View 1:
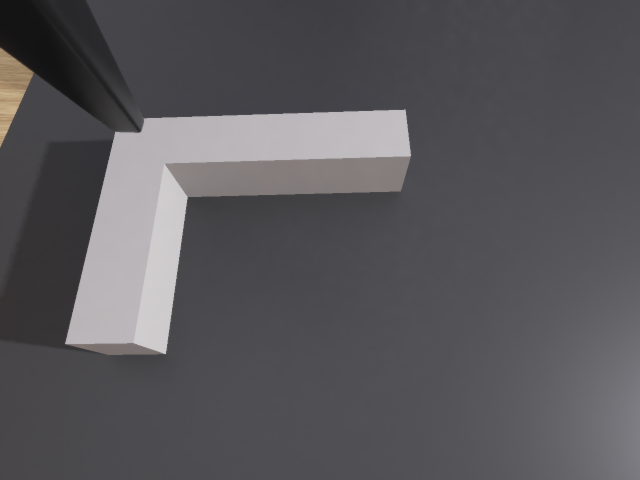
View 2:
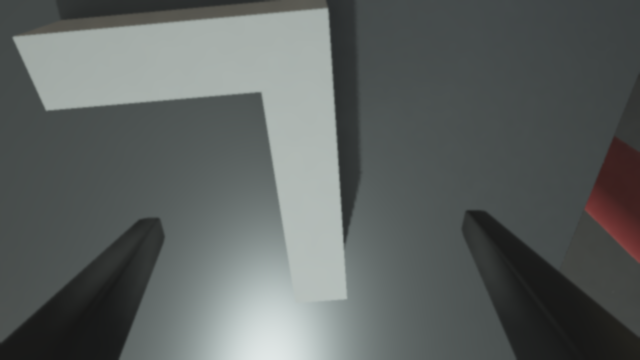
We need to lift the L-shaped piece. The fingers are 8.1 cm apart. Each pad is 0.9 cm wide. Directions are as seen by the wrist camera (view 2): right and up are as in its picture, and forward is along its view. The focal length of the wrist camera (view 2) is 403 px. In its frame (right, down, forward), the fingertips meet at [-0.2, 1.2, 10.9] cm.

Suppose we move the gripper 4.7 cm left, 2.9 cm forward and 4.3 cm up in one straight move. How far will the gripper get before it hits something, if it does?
All the way

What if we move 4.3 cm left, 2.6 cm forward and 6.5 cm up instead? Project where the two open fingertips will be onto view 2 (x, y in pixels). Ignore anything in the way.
[63, 22] and [308, 19]

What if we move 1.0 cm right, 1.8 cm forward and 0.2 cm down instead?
[215, 226] and [473, 220]

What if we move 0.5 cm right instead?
[180, 227] and [480, 220]

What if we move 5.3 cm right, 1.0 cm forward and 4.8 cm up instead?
[357, 61] and [629, 56]
